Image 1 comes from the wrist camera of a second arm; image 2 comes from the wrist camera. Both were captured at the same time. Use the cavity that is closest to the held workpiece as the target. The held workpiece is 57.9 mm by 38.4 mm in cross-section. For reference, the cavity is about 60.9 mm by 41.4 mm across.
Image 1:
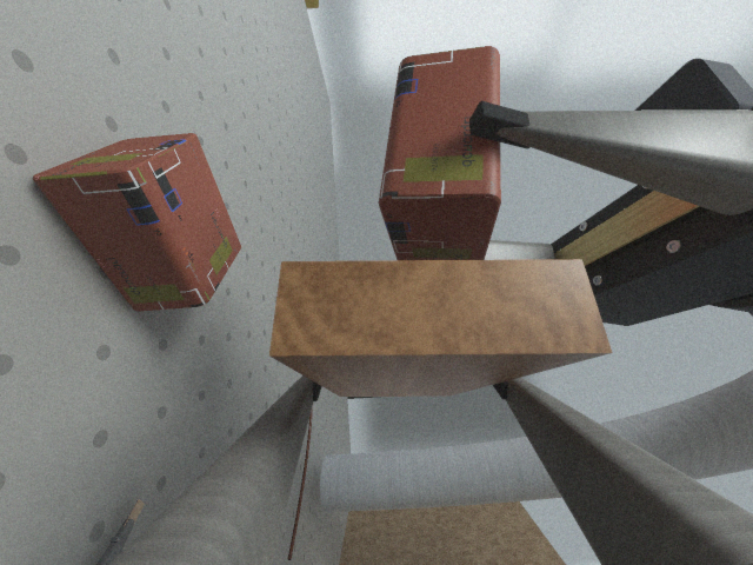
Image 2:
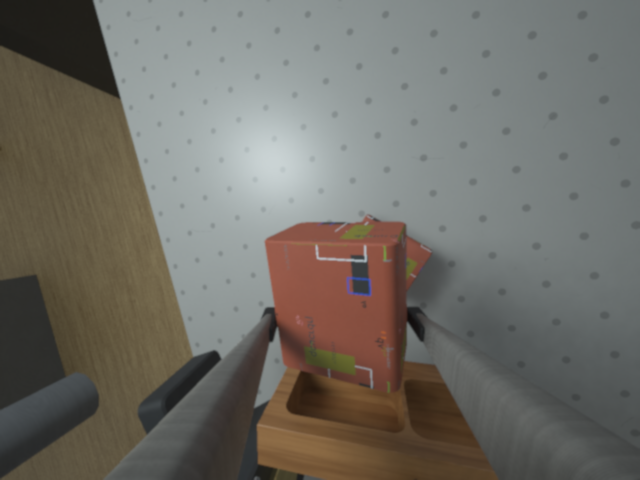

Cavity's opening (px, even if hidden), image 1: (424, 313)
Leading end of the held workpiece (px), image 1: (437, 241)
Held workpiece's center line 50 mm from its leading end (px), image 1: (444, 141)
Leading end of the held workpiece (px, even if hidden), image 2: (346, 352)
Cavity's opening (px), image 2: (345, 393)
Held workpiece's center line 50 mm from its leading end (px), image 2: (339, 262)
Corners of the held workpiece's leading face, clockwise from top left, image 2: (311, 324), (406, 340), (397, 395), (281, 365)
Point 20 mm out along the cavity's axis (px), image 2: (346, 360)
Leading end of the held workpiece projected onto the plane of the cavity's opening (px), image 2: (344, 402)
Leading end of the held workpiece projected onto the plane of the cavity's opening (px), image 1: (445, 312)

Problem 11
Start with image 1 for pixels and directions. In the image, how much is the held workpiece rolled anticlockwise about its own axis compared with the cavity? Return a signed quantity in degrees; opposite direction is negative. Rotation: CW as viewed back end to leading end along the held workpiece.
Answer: -12

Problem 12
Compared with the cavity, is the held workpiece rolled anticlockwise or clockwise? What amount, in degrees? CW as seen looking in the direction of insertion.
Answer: Clockwise, 12°

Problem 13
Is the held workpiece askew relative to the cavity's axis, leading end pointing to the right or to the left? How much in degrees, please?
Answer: Left, 9°

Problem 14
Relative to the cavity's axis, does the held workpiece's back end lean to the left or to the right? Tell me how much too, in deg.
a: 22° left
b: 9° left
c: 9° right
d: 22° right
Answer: c

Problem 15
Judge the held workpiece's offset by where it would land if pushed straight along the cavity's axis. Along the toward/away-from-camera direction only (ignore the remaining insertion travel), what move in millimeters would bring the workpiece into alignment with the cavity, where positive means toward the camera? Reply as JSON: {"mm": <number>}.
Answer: {"mm": 2}

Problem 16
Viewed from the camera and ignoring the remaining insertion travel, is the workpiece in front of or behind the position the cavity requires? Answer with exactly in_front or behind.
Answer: behind

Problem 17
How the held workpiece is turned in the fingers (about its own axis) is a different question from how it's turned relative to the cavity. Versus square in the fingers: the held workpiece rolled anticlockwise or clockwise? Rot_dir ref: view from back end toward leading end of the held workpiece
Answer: Clockwise

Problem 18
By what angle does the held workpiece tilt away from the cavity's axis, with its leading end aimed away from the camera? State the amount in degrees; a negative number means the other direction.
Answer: 3

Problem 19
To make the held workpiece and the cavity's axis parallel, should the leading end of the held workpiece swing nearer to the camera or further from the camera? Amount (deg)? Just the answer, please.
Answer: Nearer, 3°
